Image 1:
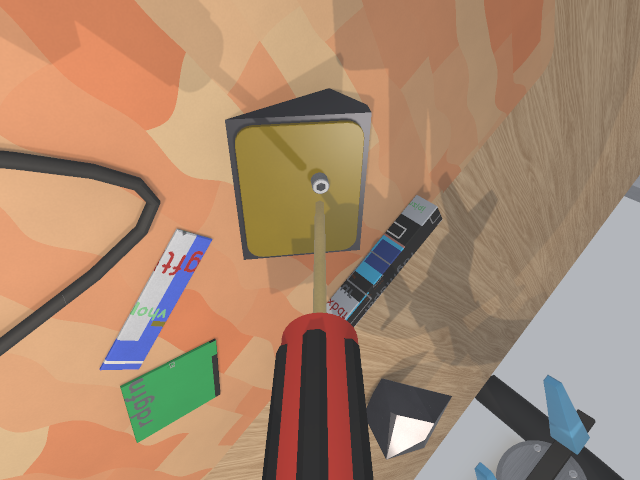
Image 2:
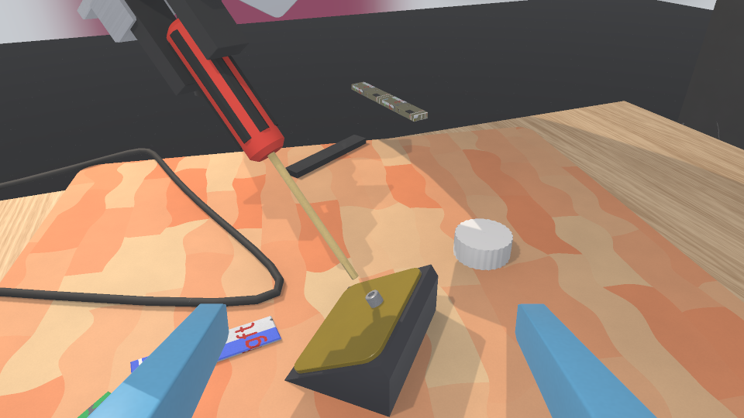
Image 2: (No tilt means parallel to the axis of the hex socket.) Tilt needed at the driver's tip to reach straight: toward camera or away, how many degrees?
Away, 11°
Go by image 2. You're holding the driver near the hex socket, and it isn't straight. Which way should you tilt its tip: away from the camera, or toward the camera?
away
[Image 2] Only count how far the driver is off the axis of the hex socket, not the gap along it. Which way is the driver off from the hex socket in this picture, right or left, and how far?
Left, 2.1 mm
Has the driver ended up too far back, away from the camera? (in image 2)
Yes
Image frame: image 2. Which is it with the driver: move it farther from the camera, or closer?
Move it closer to the camera, 0.8 mm.
